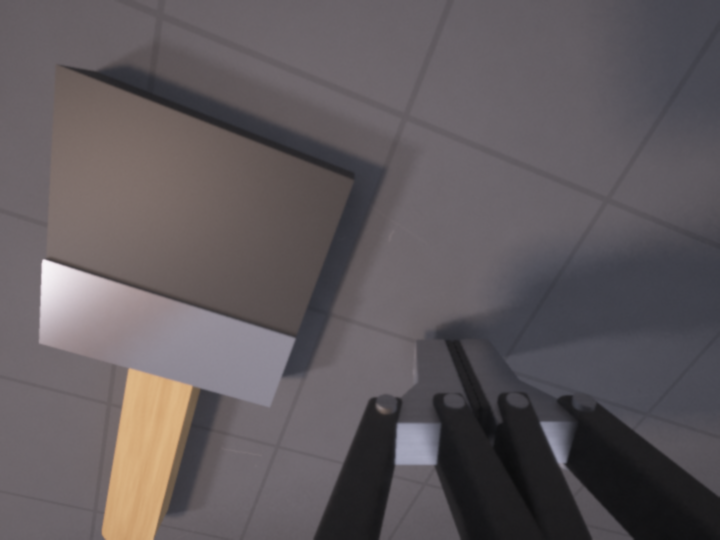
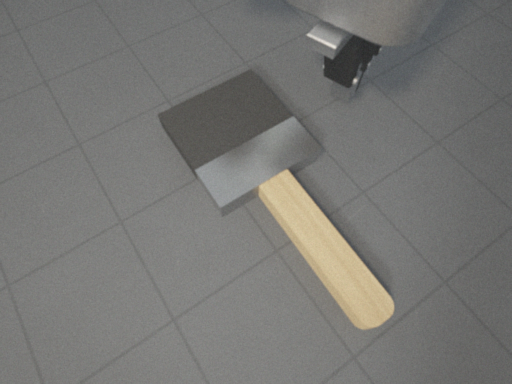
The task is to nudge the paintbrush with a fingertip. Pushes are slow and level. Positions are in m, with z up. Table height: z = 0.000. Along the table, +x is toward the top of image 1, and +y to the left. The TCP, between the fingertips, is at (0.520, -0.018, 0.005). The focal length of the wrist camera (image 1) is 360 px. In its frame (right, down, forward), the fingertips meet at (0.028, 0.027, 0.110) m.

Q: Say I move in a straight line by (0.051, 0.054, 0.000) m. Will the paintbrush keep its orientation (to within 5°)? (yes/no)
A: no

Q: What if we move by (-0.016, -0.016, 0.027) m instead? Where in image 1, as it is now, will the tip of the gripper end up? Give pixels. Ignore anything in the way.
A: (531, 472)

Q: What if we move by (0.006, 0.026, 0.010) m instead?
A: (366, 361)
